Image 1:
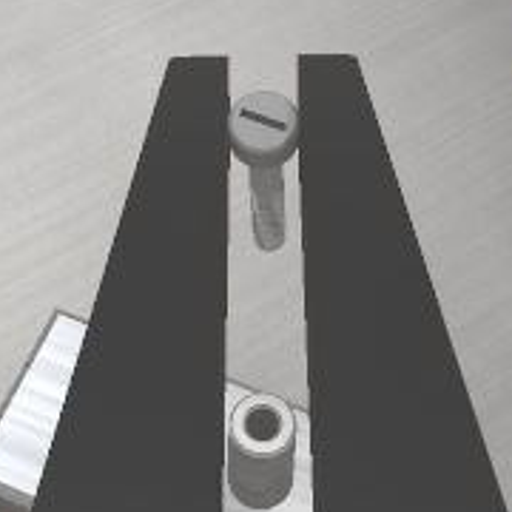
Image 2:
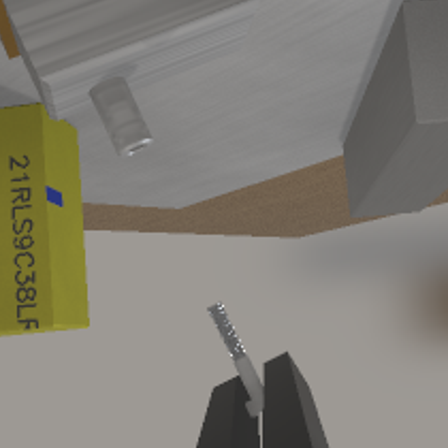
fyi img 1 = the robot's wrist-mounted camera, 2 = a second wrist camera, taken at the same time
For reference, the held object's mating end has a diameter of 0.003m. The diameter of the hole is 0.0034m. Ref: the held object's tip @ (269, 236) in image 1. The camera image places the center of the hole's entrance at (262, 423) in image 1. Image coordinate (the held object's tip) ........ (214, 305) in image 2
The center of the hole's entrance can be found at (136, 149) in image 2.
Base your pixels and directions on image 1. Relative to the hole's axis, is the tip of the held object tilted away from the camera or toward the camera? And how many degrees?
5° away
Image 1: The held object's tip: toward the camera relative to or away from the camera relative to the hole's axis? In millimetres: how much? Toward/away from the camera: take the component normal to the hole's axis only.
2.8 mm away
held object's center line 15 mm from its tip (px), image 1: (265, 155)
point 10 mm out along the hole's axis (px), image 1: (264, 376)
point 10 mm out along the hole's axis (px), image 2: (160, 200)
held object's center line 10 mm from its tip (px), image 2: (238, 355)
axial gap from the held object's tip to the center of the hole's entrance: 30.8 mm
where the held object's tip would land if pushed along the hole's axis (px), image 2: (141, 151)
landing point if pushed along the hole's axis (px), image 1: (263, 396)
